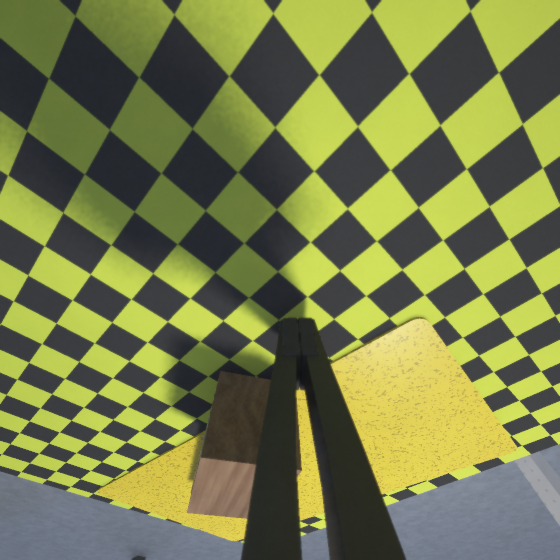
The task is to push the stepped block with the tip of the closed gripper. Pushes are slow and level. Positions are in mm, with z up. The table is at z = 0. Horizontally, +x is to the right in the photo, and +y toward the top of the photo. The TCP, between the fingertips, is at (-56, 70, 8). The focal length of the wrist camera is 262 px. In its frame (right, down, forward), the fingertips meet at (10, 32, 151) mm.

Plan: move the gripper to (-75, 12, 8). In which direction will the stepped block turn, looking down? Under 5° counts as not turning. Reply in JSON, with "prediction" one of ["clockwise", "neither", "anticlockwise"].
{"prediction": "neither"}

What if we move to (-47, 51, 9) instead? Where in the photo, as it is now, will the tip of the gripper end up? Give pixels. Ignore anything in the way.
(309, 360)

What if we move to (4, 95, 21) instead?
(424, 316)
